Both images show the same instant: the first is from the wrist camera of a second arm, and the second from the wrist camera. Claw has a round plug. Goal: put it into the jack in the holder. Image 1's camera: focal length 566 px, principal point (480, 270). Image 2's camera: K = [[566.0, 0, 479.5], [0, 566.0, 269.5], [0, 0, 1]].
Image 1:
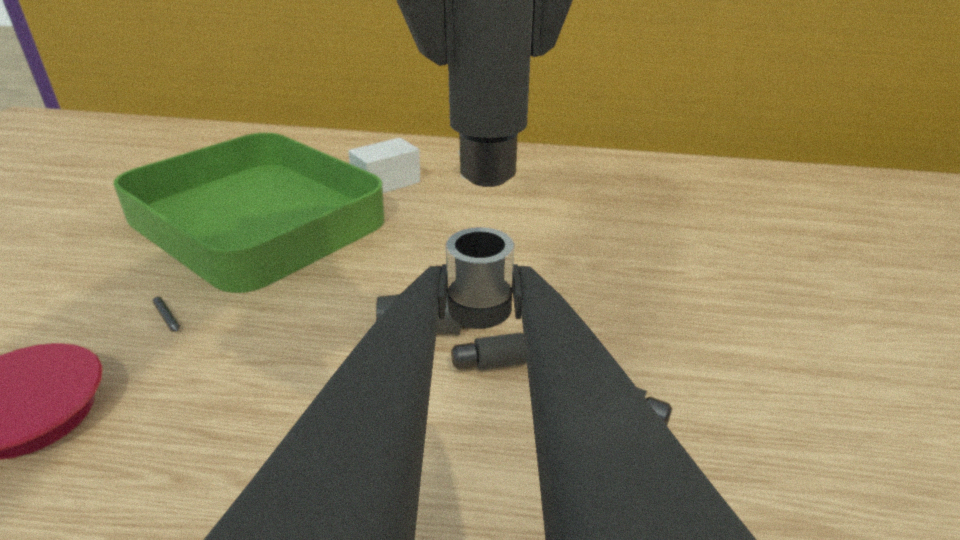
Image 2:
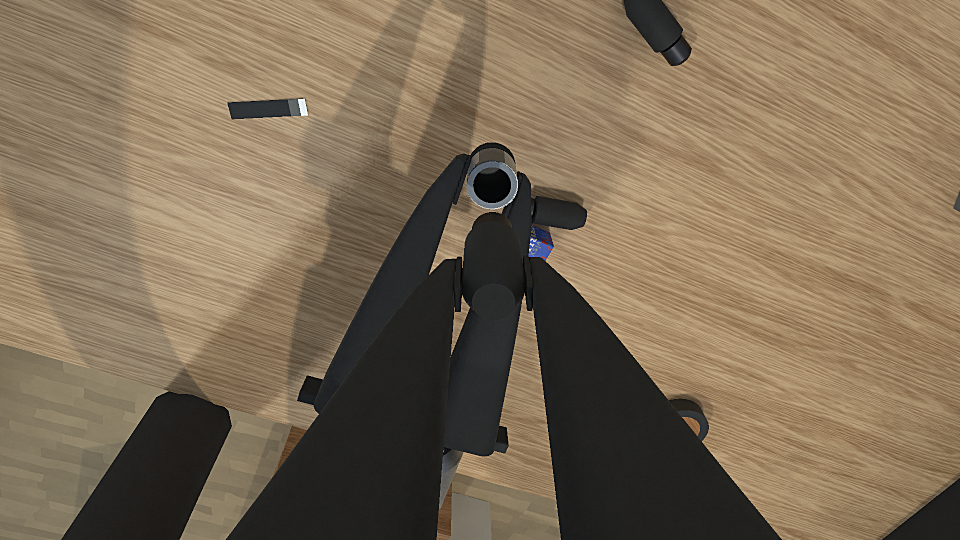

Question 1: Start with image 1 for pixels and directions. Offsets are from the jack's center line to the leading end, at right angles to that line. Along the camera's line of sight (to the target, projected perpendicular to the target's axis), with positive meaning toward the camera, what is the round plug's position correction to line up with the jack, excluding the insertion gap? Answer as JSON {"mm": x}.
{"mm": -6.3}

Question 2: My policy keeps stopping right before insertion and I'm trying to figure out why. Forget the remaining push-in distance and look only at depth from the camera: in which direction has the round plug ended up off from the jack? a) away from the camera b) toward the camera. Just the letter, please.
b

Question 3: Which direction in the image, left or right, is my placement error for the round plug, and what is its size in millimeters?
Right, 2.0 mm

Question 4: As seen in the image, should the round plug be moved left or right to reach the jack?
Left
